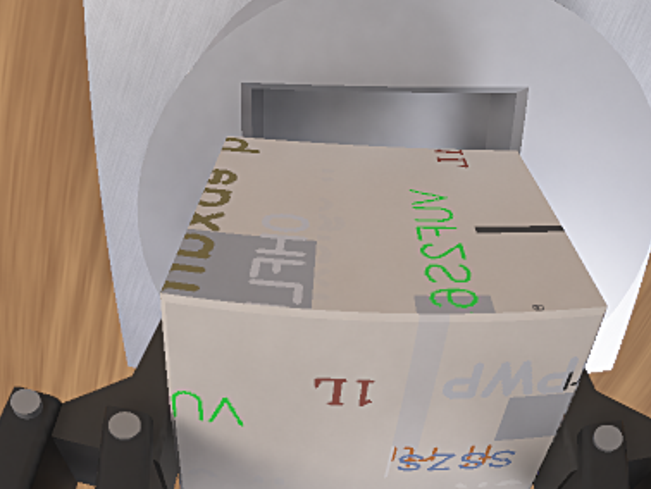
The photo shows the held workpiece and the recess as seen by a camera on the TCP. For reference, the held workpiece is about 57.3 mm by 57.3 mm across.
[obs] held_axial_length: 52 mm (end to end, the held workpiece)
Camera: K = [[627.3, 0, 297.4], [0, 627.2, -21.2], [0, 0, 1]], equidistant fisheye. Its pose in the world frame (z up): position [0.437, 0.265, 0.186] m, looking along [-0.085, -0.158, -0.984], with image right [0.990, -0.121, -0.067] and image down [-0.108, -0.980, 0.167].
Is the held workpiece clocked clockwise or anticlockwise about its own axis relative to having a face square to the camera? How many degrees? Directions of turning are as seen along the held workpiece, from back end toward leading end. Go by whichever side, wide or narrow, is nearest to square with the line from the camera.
7.1° clockwise
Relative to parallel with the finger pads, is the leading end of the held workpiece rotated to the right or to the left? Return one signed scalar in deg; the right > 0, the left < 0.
0.0
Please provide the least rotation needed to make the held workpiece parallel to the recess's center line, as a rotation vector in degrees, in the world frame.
[0, 0, 0]
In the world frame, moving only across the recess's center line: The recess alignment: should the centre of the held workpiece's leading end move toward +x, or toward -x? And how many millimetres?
4.7 mm +x
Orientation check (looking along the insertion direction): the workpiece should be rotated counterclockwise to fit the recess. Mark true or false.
True
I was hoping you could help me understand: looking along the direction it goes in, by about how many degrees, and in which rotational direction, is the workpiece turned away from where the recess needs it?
2.2° clockwise
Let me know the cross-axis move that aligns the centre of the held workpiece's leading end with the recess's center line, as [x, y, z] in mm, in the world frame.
[4.7, 4.6, 0.0]
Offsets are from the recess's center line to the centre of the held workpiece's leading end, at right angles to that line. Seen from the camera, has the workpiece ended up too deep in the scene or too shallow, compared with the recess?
Too deep
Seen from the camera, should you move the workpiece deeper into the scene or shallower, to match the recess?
Shallower
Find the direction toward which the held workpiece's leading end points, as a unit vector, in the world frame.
[0.00, 0.00, -1.00]
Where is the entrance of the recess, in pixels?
[379, 213]
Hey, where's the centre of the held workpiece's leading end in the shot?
[361, 263]
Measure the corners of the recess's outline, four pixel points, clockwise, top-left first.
[250, 91], [519, 95], [485, 307], [254, 305]
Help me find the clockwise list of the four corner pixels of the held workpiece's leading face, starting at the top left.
[231, 138], [512, 152], [466, 356], [231, 345]
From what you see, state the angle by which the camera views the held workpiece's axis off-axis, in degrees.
35.6
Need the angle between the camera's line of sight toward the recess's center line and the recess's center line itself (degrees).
31.2
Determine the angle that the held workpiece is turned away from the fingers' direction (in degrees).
11.0
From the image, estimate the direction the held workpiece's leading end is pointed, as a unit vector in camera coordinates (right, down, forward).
[0.07, -0.17, 0.98]
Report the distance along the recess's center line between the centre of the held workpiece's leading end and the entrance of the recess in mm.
13.0 mm
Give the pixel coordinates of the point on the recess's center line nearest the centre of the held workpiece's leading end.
[382, 244]
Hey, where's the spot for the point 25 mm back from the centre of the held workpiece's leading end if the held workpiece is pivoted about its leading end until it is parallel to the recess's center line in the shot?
[364, 341]
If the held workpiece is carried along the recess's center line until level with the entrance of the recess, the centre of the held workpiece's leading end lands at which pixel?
[360, 231]
